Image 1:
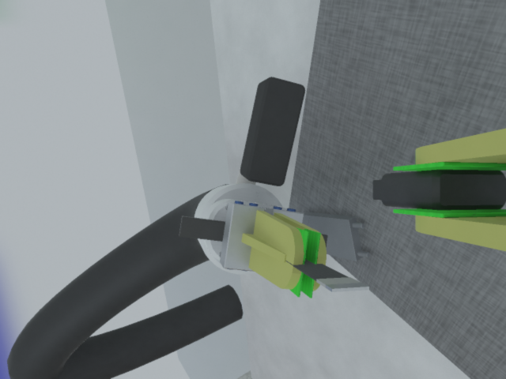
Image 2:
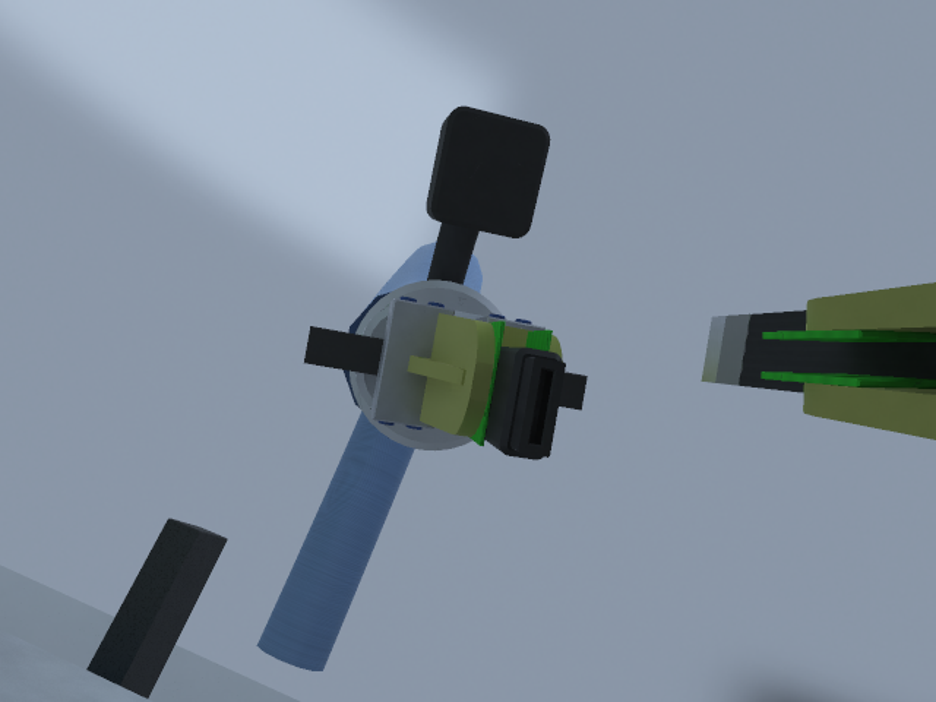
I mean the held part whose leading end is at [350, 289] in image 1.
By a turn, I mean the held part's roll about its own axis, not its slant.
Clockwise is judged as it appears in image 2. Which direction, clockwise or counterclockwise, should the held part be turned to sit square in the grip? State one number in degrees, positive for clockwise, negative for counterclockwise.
-8.0

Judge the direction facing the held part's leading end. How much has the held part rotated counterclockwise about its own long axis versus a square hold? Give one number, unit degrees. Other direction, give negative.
8.0

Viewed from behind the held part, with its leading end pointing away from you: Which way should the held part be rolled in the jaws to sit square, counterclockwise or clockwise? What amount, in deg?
8.0° counterclockwise

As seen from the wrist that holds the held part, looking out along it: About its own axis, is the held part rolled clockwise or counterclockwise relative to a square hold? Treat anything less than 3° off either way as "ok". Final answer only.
Clockwise
